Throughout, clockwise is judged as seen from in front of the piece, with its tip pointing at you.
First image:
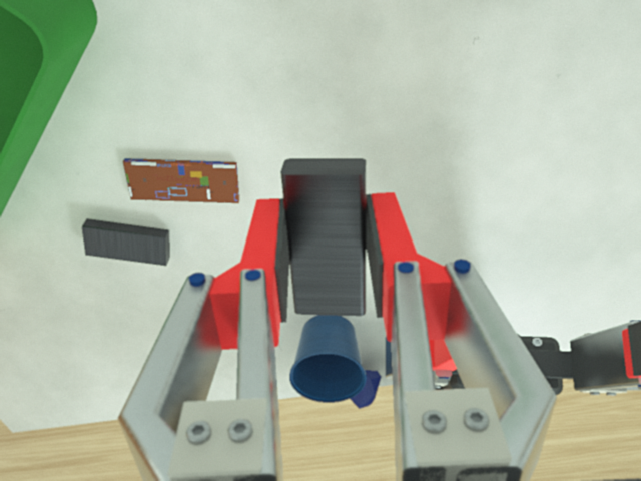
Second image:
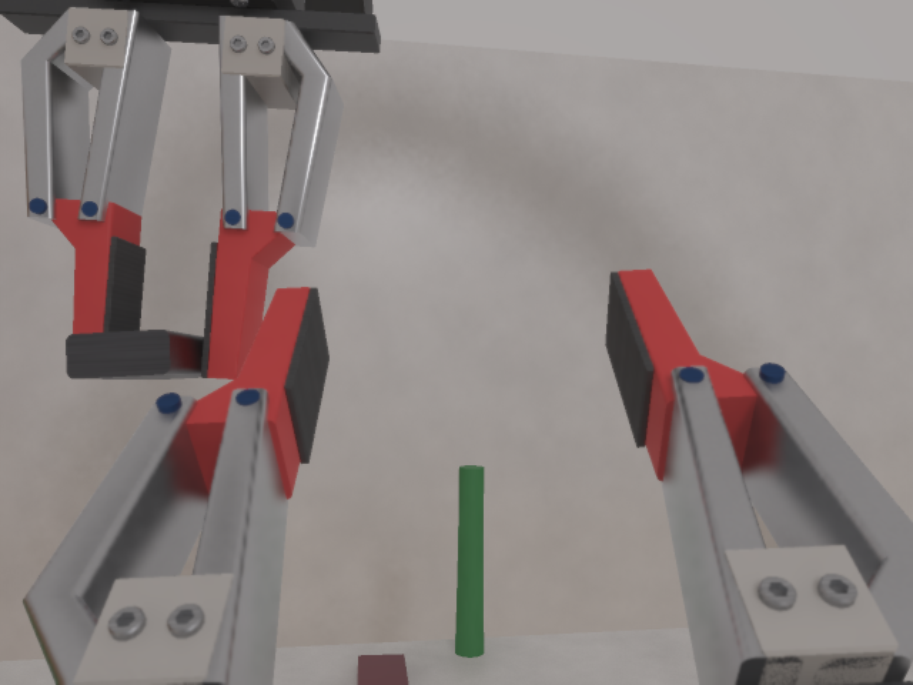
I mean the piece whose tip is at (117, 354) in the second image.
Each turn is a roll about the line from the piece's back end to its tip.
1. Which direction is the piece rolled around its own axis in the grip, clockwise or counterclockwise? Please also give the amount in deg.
6.4° counterclockwise
